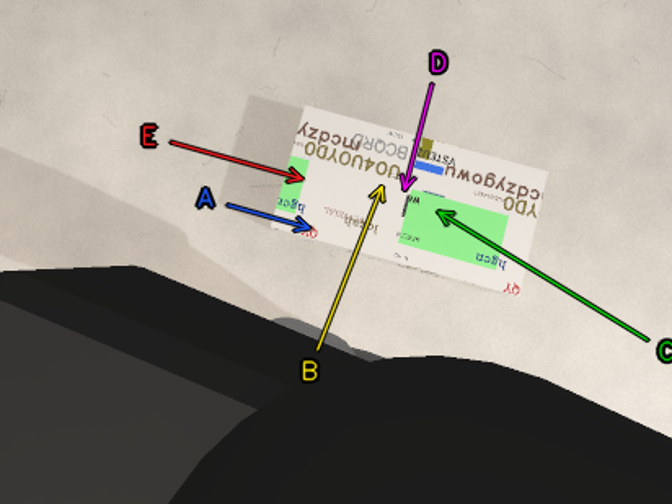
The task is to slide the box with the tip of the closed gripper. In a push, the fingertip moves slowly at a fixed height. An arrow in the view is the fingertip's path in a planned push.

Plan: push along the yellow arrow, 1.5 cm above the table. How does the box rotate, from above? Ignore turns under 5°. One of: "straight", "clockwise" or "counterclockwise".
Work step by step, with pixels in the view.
The push goes from [317, 350] to [381, 186].
In the view, it goes mostly up.
The center of mass is at [401, 203].
The push's line passes left of the center of mass.
Pushing up, left of the center of mass, turns it clockwise.
Answer: clockwise
